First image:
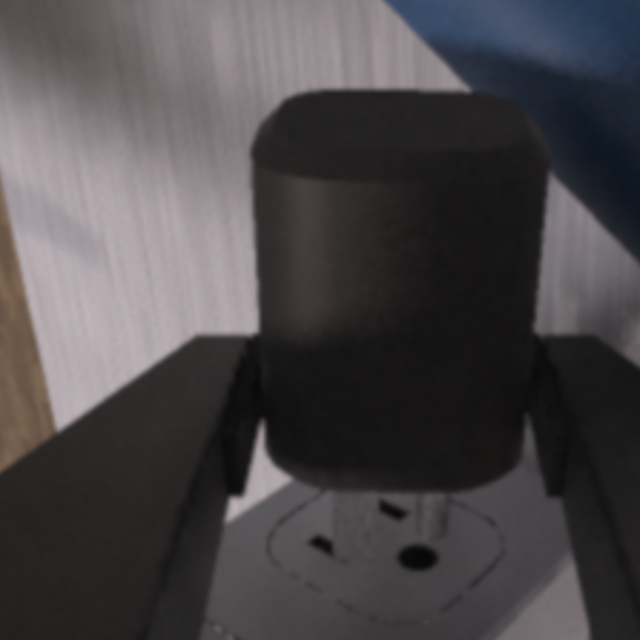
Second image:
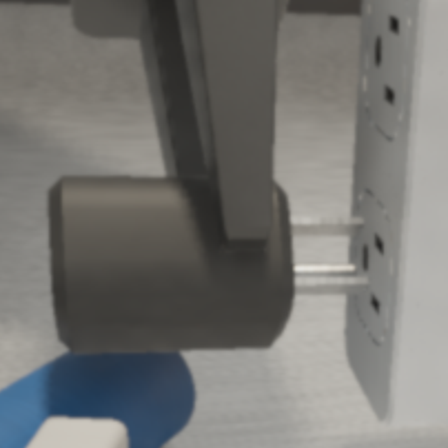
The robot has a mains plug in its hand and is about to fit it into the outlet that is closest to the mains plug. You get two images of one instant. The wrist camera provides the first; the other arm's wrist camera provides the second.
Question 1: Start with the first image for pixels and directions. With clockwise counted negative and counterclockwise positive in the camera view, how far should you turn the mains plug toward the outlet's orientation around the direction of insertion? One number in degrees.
-39°
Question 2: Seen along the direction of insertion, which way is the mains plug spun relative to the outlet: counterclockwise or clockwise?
It's spun counterclockwise.
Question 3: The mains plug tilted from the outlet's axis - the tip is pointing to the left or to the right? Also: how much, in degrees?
left, 1°
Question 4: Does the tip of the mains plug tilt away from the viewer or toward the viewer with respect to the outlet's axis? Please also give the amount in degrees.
0°
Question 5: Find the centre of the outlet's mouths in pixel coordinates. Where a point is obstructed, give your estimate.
(386, 541)
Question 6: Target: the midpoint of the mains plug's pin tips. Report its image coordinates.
(391, 531)
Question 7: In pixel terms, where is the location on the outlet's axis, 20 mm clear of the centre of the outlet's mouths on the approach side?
(386, 426)
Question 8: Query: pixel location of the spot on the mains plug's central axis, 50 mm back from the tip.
(399, 209)
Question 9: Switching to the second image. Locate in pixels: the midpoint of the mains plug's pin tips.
(359, 264)
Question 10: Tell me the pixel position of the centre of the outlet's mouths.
(371, 266)
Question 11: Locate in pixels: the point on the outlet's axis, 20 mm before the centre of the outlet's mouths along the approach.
(276, 267)
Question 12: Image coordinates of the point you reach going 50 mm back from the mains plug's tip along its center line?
(114, 266)
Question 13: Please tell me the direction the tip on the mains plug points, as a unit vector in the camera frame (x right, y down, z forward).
[0.97, -0.05, 0.23]
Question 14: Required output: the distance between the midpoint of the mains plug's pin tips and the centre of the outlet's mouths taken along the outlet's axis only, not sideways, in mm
2 mm
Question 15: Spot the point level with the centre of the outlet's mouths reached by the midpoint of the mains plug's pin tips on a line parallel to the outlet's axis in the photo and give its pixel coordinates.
(370, 264)
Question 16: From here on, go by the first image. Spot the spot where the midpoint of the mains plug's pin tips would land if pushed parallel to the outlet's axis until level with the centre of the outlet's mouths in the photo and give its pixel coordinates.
(391, 544)
